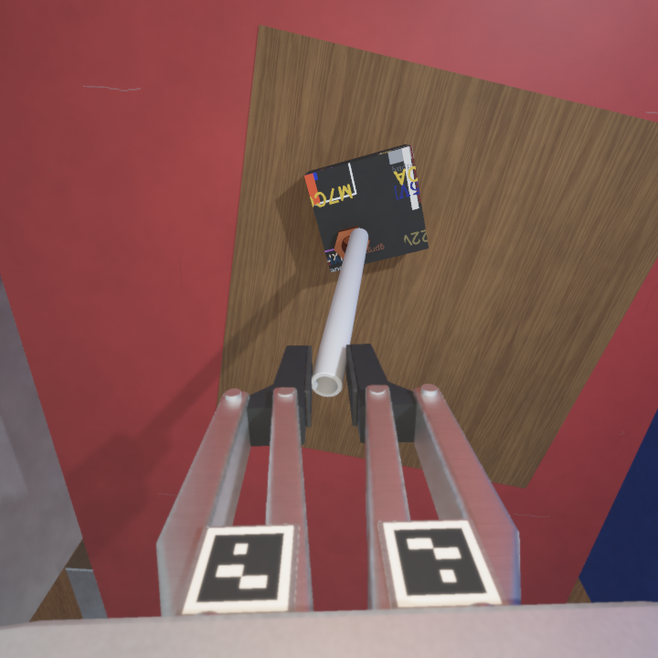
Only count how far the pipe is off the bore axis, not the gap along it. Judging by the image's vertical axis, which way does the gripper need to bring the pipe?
Down
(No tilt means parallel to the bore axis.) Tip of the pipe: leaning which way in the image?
Right
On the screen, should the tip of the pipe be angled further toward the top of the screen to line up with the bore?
No
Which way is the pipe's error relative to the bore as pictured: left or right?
Right
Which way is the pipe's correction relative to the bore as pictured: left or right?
Left
